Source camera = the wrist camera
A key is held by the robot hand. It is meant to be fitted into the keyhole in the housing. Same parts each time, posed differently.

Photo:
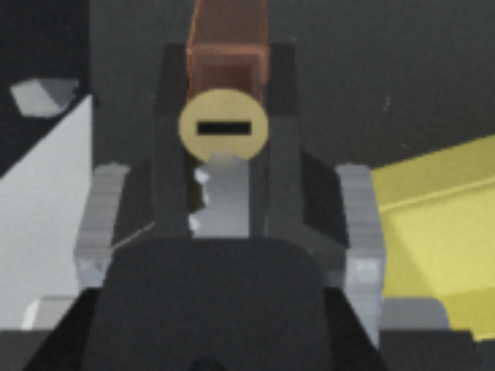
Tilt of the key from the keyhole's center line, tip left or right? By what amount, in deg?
0.0°
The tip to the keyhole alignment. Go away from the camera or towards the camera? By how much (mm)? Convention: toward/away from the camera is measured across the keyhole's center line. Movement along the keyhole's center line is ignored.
0.0 mm
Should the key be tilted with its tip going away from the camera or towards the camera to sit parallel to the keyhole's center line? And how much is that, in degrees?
0.0°
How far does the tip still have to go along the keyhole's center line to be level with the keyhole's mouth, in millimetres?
7.7 mm

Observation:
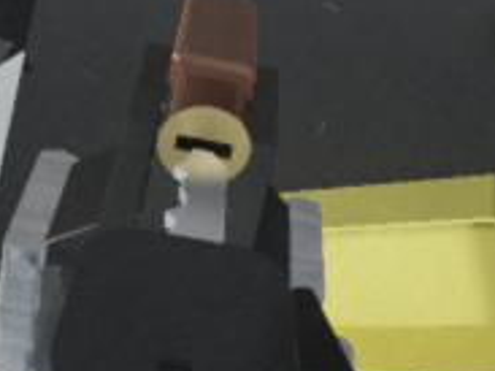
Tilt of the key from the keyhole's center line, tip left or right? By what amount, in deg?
0.1° right
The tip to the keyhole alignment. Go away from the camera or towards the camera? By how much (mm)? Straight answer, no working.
0.1 mm away
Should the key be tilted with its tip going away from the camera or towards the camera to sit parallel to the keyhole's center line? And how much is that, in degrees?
0.0°
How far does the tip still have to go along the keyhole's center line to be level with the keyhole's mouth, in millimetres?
2.5 mm

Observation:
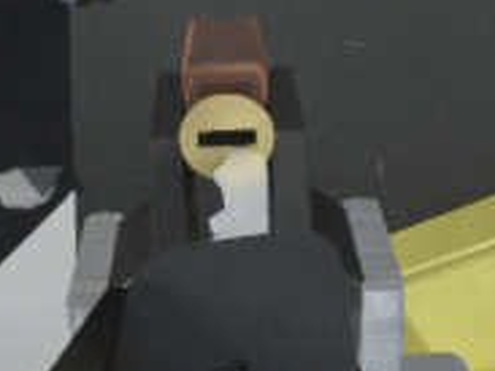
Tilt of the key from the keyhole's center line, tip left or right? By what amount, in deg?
2.9° right
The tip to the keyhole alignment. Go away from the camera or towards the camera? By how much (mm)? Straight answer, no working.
2.3 mm towards
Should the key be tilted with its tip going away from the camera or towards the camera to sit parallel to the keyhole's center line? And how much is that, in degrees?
7.7° away
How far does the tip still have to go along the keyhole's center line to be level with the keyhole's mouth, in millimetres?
1.5 mm
